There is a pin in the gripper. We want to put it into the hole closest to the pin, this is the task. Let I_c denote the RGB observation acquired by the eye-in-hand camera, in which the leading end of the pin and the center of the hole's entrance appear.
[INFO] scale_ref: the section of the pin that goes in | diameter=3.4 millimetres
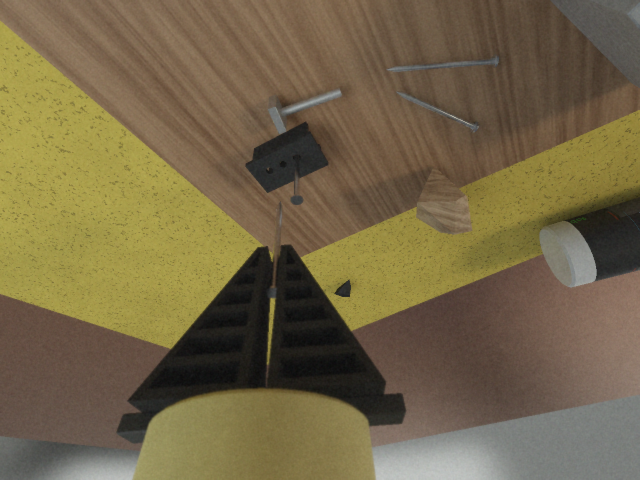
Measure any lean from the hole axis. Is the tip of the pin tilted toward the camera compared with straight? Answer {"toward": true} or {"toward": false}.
{"toward": false}

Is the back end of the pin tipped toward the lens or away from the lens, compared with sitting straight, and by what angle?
Toward the lens, 4°

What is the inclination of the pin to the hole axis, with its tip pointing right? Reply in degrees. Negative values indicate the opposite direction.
+1

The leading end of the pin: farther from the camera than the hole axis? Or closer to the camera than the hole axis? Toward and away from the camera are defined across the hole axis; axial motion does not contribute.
Closer

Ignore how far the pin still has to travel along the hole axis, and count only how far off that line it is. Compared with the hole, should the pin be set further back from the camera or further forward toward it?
Further back

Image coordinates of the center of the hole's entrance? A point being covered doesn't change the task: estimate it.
x=283, y=164

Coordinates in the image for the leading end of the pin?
x=280, y=201

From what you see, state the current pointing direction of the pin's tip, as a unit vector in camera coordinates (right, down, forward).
[-0.04, -0.69, 0.72]

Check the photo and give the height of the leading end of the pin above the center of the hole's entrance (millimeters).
42 mm

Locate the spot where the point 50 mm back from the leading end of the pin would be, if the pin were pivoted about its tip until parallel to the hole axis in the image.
x=276, y=271
